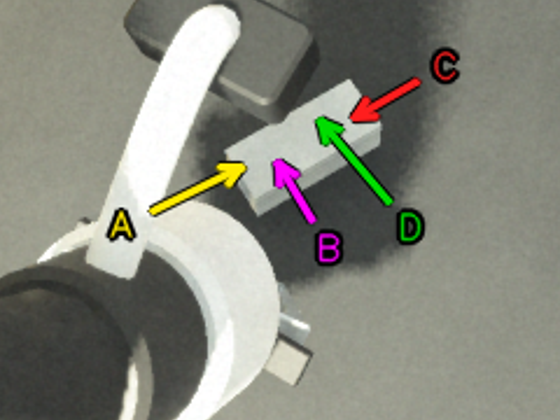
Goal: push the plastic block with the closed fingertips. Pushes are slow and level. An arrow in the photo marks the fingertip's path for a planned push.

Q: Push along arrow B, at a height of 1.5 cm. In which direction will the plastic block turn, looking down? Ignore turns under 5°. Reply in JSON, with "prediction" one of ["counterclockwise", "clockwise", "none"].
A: {"prediction": "clockwise"}
